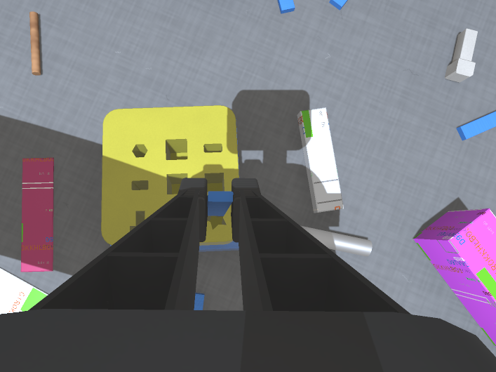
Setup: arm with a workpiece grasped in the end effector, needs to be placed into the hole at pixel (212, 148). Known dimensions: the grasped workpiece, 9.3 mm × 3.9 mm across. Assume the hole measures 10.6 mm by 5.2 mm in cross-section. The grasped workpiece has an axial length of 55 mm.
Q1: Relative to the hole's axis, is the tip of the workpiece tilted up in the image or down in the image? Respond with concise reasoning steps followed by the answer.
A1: Tip at (215, 212)
50 mm back along its center line: (219, 198)
If it were straight, that would be at (216, 192)
The difference has a component of 5.4 px down in the image
At about 2.55 px/mm, that's 5.4 / 2.55 = 2.1 mm
Its rear end leans asin(2.1 / 50) = 2° that way, so its tip points up in the image
Answer: up
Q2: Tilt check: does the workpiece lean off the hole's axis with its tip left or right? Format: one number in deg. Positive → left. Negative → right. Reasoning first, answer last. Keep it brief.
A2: Tip at (215, 212)
50 mm back along its center line: (219, 198)
If it were straight, that would be at (216, 192)
The difference has a component of 3.1 px right
At about 2.6 px/mm, that's 3.1 / 2.6 = 1.2 mm
Its rear end leans asin(1.2 / 50) = 1° that way, so its tip points left
Answer: 1
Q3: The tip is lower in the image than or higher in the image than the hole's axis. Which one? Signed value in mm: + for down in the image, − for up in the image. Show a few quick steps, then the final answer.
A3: Tip at (215, 212), hole at (212, 148)
Gap along the axis ≈ 8.4 mm
Pushed straight in, it lands at (215, 214)
Its miss has a component of 66.4 px down in the image
Scale that way ≈ 1.74 px/mm
Offset = 66.4 / 1.74 = 38.2 mm
Answer: 38.2
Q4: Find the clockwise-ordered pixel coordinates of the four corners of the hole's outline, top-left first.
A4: (203, 144), (222, 143), (222, 152), (203, 152)
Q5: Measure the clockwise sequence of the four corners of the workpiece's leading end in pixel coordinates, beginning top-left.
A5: (206, 208), (224, 208), (224, 216), (206, 215)
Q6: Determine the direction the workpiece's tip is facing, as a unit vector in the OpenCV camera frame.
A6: [-0.04, 0.14, 0.99]
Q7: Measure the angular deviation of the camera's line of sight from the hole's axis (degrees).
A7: 19°
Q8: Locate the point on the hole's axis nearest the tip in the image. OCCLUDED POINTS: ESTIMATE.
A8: (213, 143)
